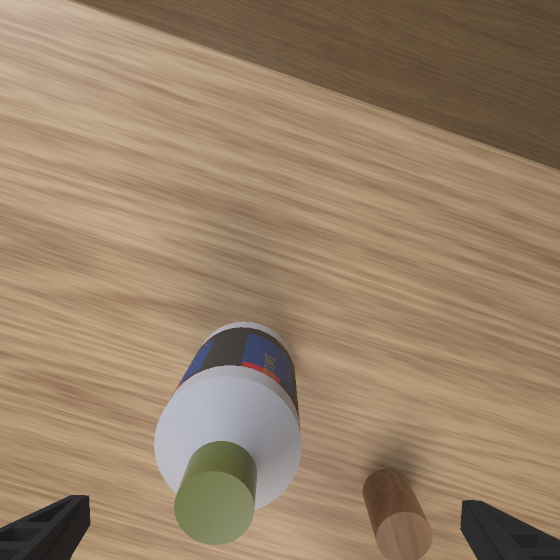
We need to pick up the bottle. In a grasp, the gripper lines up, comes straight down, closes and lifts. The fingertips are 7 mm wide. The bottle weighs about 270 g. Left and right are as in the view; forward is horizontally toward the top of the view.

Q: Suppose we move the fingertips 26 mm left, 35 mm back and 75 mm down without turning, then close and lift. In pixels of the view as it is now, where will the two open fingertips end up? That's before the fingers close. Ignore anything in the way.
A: (105, 470) and (314, 473)

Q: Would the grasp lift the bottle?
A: Yes
